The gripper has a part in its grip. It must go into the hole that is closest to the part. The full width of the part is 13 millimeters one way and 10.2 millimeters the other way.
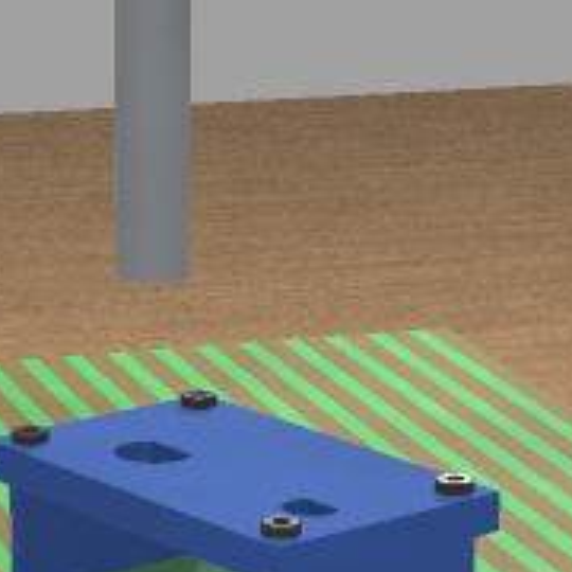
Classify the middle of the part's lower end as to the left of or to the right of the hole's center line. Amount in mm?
0 mm
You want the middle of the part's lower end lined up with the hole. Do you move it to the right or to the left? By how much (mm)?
0 mm
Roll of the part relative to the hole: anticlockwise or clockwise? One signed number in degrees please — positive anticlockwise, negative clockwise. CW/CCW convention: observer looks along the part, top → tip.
0
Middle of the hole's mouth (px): (154, 451)
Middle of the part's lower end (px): (153, 273)
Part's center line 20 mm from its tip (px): (153, 158)
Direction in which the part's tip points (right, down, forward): [0.00, 0.93, 0.36]
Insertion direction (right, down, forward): [-0.01, 0.93, 0.37]
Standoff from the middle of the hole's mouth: 32 mm
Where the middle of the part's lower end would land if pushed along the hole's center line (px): (153, 452)
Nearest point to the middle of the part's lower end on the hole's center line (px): (154, 273)
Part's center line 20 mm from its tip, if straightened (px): (153, 158)
